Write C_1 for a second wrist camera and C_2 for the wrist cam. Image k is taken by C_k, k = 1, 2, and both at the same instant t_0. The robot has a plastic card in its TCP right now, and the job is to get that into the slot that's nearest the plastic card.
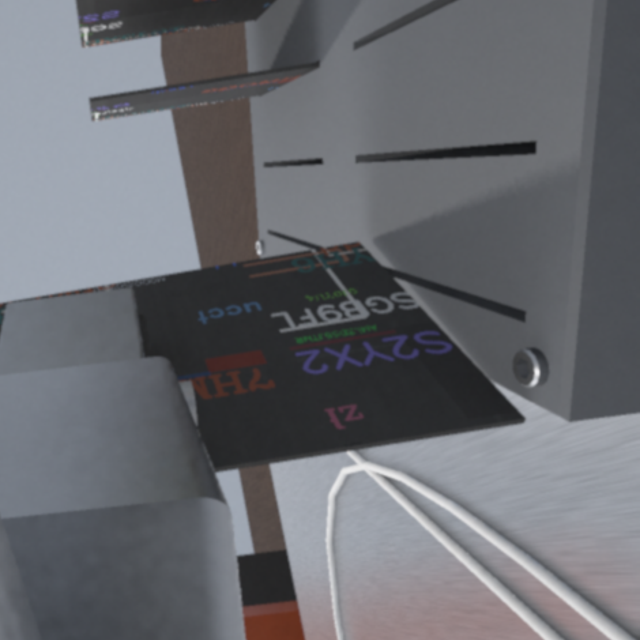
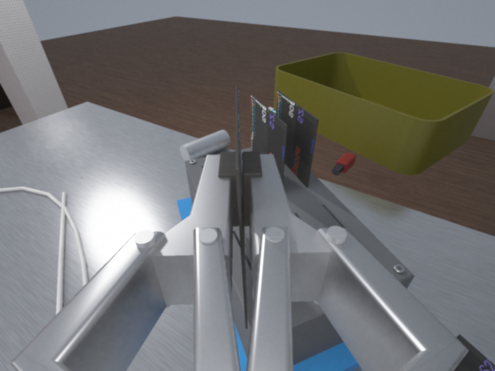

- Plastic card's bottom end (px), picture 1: (425, 313)
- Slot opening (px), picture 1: (420, 282)
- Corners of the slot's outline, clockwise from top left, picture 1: (358, 258), (522, 309), (521, 321), (358, 265)
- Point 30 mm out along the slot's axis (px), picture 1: (244, 306)
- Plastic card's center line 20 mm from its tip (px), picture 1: (306, 333)
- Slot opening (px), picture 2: (250, 267)
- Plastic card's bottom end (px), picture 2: (245, 274)
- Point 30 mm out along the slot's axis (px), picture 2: (250, 226)
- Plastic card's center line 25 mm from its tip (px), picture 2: (243, 242)
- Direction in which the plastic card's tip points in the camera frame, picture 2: [0.02, 0.77, 0.64]
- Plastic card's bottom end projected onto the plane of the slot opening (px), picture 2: (245, 275)
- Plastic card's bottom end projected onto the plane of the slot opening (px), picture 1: (431, 312)
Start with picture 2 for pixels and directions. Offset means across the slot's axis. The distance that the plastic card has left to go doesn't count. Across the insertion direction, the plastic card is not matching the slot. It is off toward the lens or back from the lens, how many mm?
Toward the lens, 5 mm.
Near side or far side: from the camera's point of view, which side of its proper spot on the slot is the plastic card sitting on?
Near side
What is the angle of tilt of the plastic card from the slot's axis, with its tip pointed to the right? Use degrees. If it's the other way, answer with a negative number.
1
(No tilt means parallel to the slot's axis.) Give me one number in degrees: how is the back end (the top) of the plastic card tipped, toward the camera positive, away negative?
+2°
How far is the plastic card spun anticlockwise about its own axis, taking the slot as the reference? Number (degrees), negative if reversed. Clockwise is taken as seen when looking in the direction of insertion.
-20
